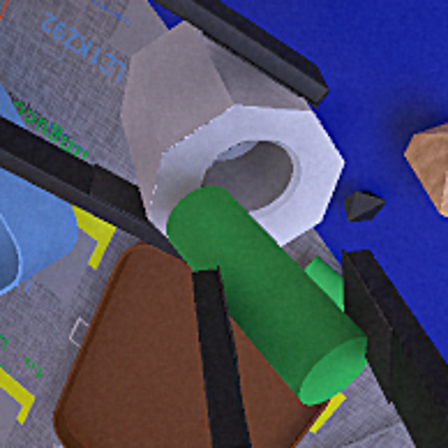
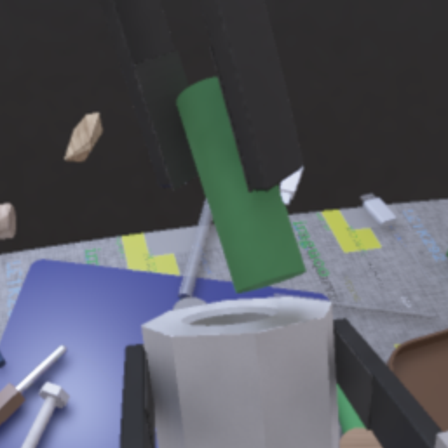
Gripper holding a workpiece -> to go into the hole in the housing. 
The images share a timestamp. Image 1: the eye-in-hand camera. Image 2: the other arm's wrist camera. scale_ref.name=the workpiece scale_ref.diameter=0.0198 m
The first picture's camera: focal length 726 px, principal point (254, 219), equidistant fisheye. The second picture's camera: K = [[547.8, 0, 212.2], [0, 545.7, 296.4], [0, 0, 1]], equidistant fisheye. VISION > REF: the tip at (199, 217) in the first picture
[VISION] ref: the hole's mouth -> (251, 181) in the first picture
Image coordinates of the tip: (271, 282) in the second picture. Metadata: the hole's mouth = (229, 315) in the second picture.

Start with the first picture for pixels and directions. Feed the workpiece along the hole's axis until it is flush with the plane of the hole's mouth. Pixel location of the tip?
(191, 194)

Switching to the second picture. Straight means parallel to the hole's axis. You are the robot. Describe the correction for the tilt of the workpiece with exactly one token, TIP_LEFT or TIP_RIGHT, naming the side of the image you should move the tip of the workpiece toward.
TIP_LEFT

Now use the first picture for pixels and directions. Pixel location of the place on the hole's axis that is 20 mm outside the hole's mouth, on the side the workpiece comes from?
(274, 229)

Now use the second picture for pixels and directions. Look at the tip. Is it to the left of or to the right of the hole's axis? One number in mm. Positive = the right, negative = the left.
+12

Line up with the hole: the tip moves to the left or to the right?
Left

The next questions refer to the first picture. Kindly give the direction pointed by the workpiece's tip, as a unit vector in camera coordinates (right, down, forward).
[-0.55, -0.57, 0.61]

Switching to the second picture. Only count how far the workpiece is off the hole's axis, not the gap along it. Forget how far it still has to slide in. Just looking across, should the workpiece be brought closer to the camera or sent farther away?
farther away

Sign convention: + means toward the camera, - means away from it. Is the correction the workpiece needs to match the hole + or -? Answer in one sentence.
The correction is -.

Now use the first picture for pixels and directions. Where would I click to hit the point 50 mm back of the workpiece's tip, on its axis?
(316, 349)

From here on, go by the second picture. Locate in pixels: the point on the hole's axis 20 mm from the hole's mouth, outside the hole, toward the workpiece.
(222, 246)

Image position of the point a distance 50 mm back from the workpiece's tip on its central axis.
(217, 115)

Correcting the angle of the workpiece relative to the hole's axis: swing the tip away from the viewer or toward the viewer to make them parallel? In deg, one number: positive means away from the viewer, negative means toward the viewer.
+13

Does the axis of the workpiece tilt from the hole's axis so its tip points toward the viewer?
Yes

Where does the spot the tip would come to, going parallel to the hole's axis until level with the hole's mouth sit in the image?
(274, 318)
